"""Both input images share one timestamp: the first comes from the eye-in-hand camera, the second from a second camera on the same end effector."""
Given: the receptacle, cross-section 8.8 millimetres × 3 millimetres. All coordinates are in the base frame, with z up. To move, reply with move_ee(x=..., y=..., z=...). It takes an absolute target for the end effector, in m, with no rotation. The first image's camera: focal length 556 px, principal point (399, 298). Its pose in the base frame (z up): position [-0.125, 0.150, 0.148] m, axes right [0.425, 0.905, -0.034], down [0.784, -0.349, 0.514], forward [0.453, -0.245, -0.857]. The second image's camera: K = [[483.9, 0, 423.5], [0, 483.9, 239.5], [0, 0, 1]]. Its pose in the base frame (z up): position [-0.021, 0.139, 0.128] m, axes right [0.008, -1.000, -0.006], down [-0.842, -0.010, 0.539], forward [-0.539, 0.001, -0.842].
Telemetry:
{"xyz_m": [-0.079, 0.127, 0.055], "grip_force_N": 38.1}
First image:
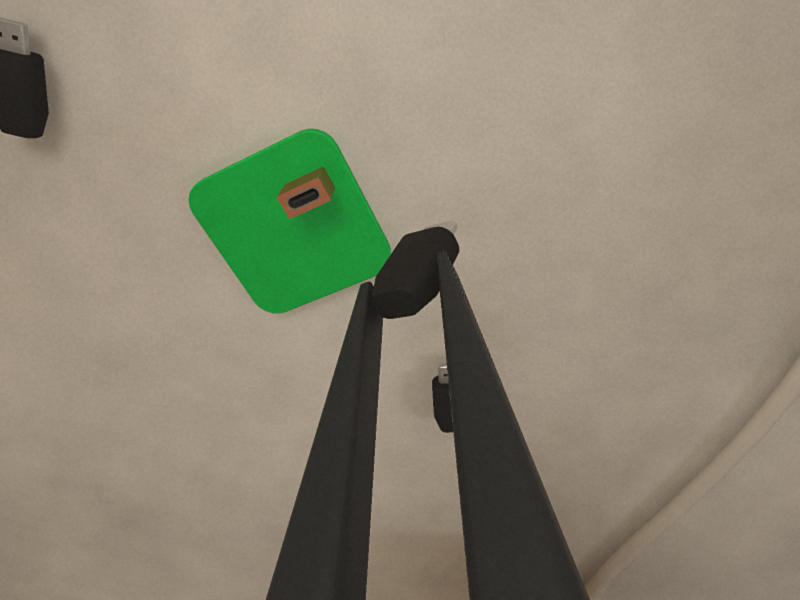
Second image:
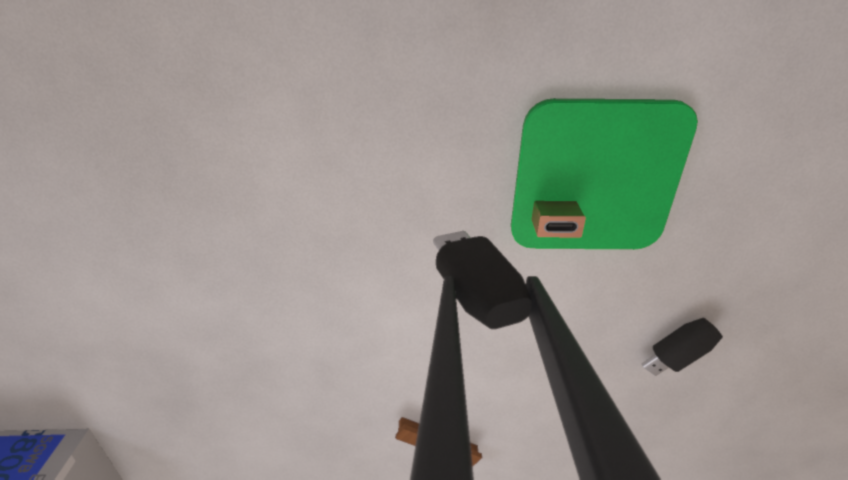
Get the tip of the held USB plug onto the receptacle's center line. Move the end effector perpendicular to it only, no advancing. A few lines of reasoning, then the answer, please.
Now at [-0.079, 0.127, 0.055]
Move by [-0.012, -0.033, 0.000]
x: -0.079 - 0.012 = -0.091
y: 0.127 - 0.033 = 0.094
z: 0.055 + 0.000 = 0.055
Answer: move_ee(x=-0.091, y=0.094, z=0.055)
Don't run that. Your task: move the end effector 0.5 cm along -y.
move_ee(x=-0.079, y=0.122, z=0.055)
